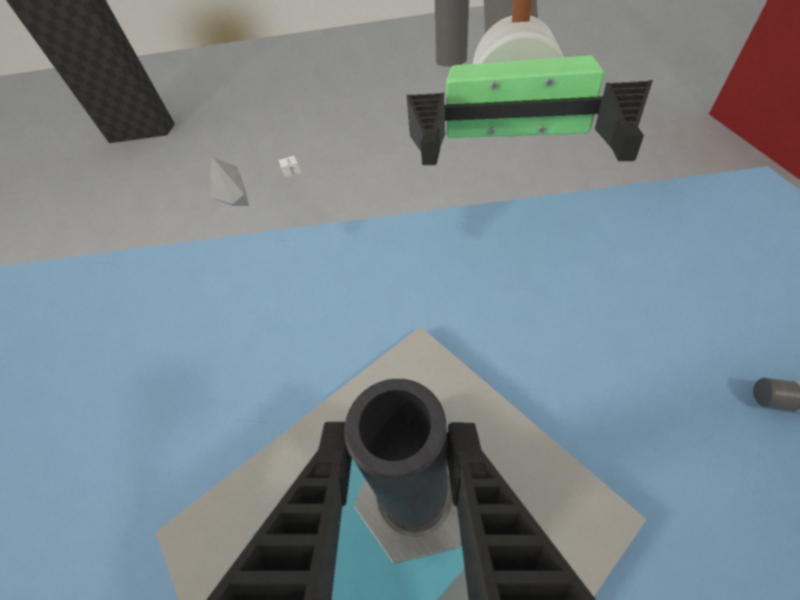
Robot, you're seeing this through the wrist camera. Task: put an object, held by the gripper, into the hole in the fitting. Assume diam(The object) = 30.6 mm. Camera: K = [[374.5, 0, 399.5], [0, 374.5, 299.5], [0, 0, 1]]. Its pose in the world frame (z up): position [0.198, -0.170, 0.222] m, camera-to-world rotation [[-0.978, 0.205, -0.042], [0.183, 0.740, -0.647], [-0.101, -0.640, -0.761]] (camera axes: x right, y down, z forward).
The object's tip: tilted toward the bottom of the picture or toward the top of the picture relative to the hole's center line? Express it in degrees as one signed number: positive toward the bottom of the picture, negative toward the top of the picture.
0

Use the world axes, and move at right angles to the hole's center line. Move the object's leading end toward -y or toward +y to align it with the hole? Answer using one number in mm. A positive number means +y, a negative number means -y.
0.1

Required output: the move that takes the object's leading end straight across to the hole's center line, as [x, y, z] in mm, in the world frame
[0.0, 0.1, 0.0]

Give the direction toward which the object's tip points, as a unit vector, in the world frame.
[0.00, 0.00, -1.00]

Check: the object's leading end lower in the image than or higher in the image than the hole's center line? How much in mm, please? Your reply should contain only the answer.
0.1 mm higher

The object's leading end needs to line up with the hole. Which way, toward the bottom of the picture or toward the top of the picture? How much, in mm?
0.1 mm down

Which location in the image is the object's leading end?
[413, 487]

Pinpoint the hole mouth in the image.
[414, 492]

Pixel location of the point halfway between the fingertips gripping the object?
[399, 436]

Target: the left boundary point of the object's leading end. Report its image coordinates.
[379, 488]

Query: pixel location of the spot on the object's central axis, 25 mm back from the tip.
[408, 470]

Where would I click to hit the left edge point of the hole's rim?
[380, 492]

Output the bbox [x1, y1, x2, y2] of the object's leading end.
[378, 452, 447, 527]

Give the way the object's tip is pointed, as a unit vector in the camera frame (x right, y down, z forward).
[0.10, 0.64, 0.76]

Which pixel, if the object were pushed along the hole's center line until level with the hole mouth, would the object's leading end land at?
[414, 491]

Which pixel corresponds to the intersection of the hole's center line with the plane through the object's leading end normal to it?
[413, 487]
